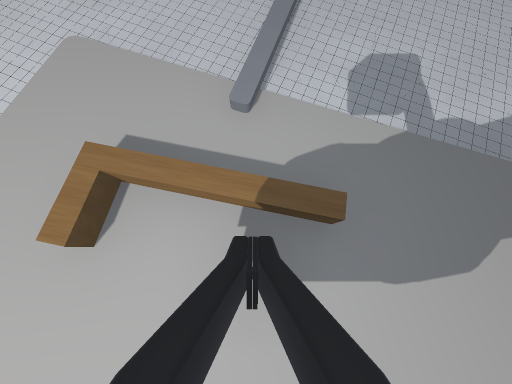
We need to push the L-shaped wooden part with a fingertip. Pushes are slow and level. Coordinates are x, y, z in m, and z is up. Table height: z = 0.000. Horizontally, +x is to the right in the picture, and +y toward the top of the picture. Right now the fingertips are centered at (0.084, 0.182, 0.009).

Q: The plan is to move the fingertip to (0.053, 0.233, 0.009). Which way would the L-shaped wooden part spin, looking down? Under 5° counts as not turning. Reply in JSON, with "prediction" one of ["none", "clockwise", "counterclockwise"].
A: {"prediction": "counterclockwise"}
